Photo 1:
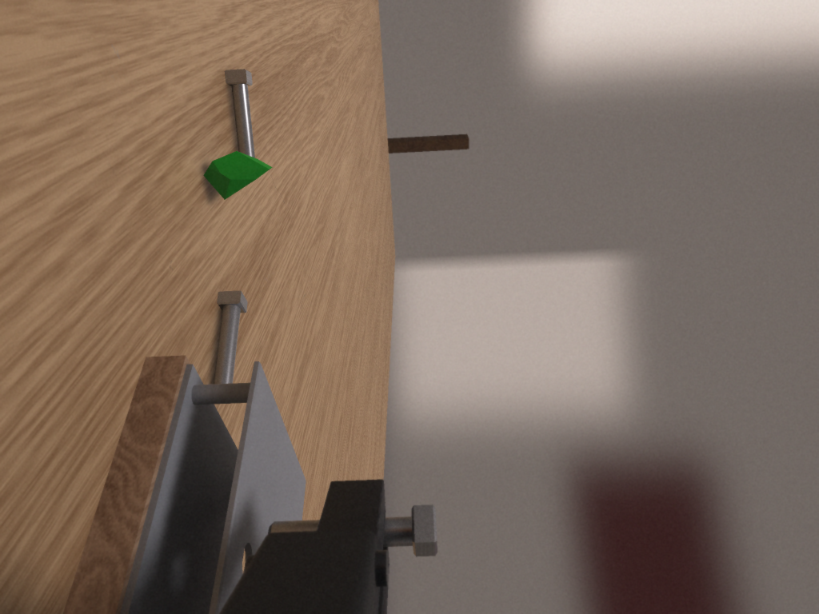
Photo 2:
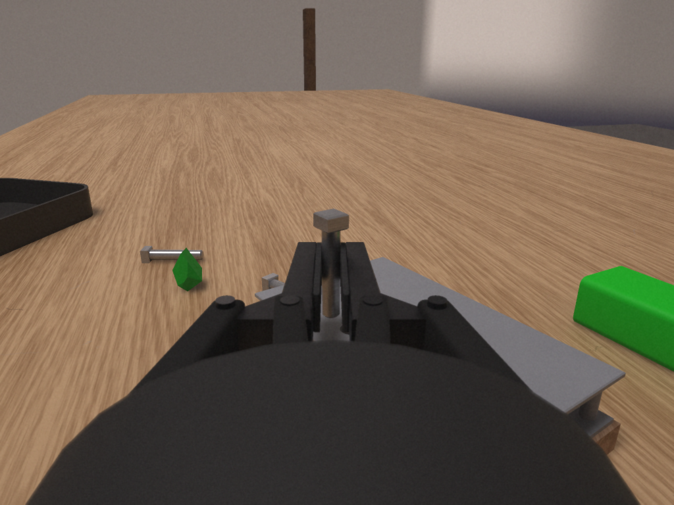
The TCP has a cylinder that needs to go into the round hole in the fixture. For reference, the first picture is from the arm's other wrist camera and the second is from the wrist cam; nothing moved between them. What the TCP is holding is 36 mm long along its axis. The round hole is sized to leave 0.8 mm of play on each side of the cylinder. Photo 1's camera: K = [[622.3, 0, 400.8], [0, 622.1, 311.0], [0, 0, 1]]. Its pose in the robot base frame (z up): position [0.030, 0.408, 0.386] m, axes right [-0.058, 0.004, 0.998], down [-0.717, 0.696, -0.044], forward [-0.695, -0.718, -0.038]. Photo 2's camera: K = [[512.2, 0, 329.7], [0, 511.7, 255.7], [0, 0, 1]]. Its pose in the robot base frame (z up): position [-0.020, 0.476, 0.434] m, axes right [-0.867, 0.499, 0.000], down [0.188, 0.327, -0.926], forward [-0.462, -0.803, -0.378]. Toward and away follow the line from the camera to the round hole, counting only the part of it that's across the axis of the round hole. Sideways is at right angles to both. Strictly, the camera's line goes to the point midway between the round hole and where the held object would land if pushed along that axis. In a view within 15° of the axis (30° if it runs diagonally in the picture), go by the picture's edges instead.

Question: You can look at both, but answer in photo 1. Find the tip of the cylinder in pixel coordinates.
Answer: [270, 536]
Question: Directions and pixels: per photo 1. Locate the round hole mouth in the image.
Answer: [247, 560]
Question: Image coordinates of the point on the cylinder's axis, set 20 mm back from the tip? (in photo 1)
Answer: [363, 532]
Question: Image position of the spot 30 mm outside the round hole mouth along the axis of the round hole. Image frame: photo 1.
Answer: [383, 557]
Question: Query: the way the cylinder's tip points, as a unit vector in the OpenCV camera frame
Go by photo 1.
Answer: [-1.00, 0.05, 0.03]
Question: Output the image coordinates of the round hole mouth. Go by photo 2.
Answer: [350, 329]
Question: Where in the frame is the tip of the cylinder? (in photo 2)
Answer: [331, 315]
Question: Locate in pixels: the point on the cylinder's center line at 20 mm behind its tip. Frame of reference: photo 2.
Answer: [331, 259]
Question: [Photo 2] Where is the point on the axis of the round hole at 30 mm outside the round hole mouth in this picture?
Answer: [352, 247]
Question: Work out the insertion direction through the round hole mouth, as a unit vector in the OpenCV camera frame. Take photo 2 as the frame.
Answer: [0.00, 0.93, 0.38]
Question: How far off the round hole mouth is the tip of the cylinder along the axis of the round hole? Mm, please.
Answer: 6.1 mm
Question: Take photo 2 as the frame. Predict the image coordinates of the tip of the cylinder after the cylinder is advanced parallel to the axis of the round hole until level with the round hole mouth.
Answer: [331, 330]
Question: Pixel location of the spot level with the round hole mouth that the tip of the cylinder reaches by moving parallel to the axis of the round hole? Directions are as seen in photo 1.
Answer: [242, 537]
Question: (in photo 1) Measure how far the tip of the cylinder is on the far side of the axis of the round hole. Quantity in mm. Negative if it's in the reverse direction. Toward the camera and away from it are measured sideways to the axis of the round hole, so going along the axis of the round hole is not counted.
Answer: -4.9
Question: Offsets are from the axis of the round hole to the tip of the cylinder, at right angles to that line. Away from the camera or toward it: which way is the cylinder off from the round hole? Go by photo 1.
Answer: toward
